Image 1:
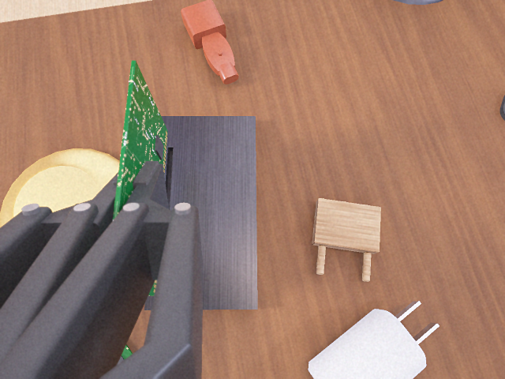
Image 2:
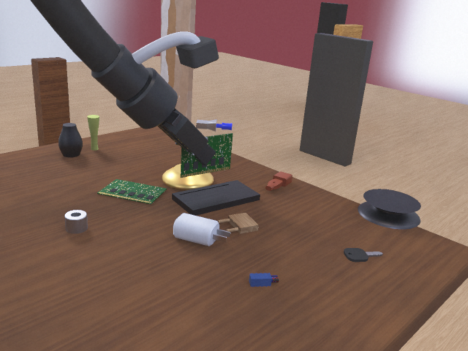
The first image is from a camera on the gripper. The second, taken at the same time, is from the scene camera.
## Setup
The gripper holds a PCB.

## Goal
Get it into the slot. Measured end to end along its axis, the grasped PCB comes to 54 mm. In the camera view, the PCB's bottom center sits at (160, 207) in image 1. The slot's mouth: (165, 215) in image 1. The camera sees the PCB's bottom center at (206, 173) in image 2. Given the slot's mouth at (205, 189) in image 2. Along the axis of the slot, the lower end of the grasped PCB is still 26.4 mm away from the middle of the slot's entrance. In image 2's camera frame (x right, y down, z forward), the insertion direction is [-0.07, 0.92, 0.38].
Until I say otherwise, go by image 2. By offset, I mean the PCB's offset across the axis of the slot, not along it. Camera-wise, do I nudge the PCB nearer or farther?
farther
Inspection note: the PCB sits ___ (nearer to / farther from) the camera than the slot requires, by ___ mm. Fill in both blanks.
Nearer to, 4.6 mm
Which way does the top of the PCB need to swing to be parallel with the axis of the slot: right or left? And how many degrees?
0 degrees
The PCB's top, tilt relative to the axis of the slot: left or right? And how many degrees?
0 degrees
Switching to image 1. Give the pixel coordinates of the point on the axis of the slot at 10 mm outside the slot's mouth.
(161, 210)
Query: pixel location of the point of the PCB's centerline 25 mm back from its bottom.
(145, 191)
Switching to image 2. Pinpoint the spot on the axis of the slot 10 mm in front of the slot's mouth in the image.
(205, 182)
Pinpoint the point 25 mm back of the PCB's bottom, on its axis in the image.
(207, 156)
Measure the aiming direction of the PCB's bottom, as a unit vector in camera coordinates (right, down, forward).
[-0.08, 0.92, 0.38]
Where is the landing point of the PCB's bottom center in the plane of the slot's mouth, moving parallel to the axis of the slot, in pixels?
(205, 190)
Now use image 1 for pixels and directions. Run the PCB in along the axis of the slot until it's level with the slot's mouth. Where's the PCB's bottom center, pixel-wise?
(172, 219)
